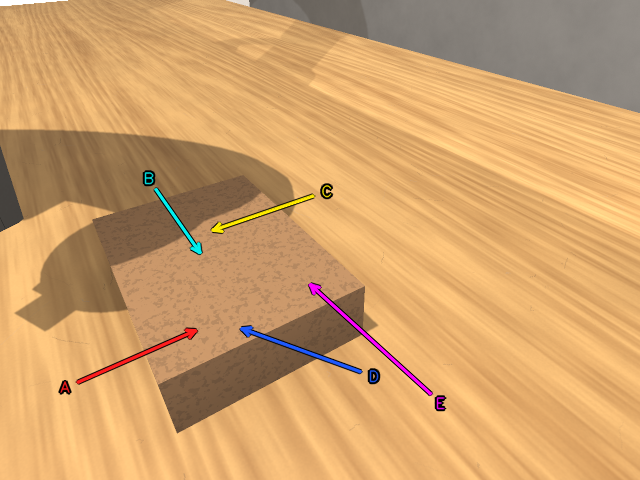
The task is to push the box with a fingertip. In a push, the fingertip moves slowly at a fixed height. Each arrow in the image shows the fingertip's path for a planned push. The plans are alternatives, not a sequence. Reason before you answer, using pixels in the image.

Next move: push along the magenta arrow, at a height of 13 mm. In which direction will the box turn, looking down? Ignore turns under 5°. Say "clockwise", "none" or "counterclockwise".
Center of mass: (218, 273)
Path: (430, 393) to (310, 285)
Looking along the push, its line passes 24 mm right of the center of mass.
Pushing on the right turns it counterclockwise.
Answer: counterclockwise

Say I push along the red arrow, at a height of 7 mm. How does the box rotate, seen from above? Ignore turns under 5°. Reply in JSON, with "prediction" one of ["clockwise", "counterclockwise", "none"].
Center of mass: (218, 273)
Path: (78, 382) to (195, 330)
Looking along the push, its line passes 19 mm right of the center of mass.
Pushing on the right turns it counterclockwise.
Answer: {"prediction": "counterclockwise"}
